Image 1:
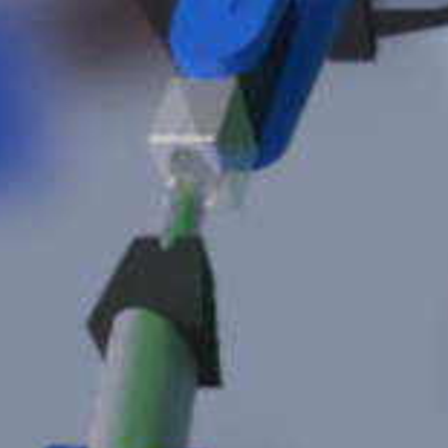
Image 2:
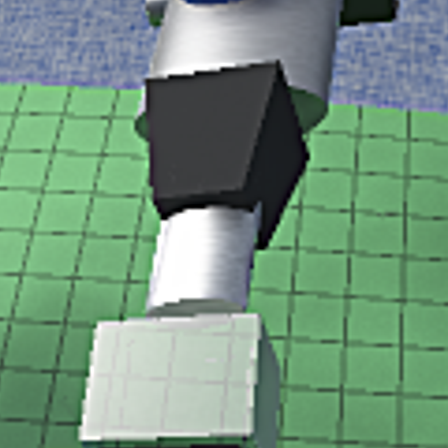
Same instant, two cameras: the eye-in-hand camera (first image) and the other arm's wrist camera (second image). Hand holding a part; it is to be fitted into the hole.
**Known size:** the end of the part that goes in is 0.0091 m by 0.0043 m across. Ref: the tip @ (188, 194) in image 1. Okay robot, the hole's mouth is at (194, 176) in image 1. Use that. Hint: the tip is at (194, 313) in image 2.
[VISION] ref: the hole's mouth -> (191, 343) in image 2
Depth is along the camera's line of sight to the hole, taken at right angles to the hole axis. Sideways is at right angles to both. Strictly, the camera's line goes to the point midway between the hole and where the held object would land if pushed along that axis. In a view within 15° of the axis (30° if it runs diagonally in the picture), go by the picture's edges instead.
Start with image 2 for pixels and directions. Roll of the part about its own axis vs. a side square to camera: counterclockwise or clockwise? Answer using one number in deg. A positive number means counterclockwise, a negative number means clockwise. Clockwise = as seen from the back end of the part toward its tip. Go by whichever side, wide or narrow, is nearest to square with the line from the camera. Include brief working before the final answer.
Across its tip, its midline runs from (147, 318) to (242, 309)
Square to the camera, that would run from (144, 305) to (244, 321)
So it's rolled about 24° clockwise
Answer: -24
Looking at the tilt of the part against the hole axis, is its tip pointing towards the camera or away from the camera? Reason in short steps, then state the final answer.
Tip at (194, 313)
30 mm back along its center line: (238, 70)
If it were straight, that would be at (231, 50)
The difference has a component of 18.3 px away from the camera
At about 7.01 px/mm, that's 18.3 / 7.01 = 2.6 mm
Its back end leans asin(2.6 / 30) = 5° that way, so its tip points towards the camera
Answer: towards
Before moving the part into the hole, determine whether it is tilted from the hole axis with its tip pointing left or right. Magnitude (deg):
left, 2°
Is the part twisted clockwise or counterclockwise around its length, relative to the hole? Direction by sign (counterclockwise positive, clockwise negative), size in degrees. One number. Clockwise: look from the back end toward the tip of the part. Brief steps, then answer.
Across its tip, its midline runs from (147, 318) to (242, 309)
Matched to the hole, that would run from (146, 316) to (243, 311)
So it's rolled about 4° clockwise
Answer: -4
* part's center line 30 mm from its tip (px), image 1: (146, 414)
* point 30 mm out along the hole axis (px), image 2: (228, 71)
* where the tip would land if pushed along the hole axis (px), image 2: (191, 343)
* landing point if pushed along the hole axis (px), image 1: (194, 176)
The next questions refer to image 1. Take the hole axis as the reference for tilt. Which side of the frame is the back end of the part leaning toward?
Right
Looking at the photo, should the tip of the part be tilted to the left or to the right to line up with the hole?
To the right.
